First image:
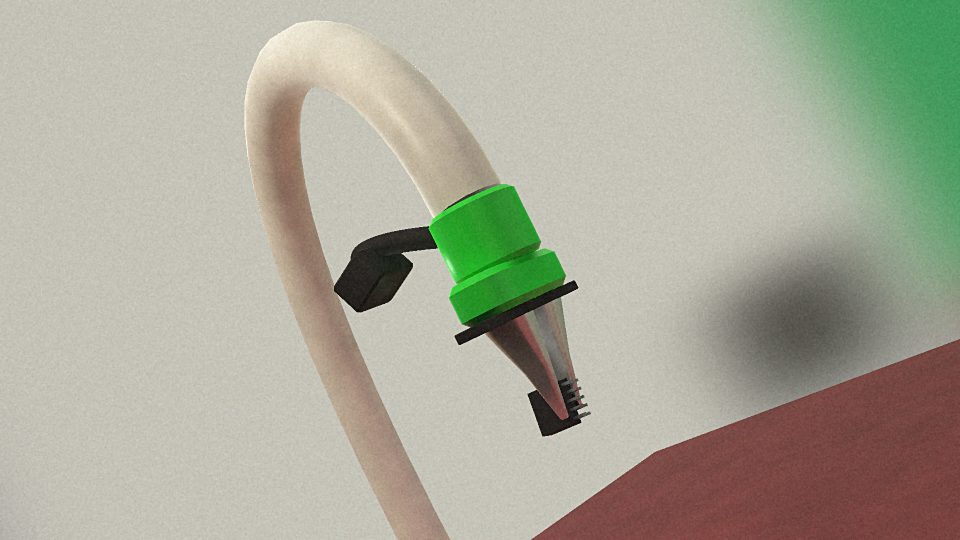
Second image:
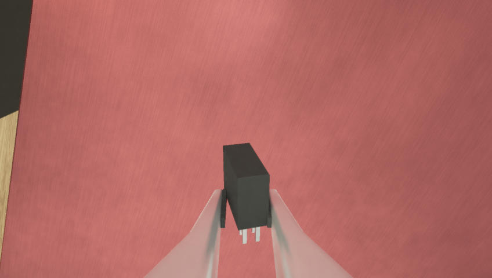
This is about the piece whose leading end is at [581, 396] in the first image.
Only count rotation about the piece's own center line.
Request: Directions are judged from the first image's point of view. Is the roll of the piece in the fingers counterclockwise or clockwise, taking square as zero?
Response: Clockwise
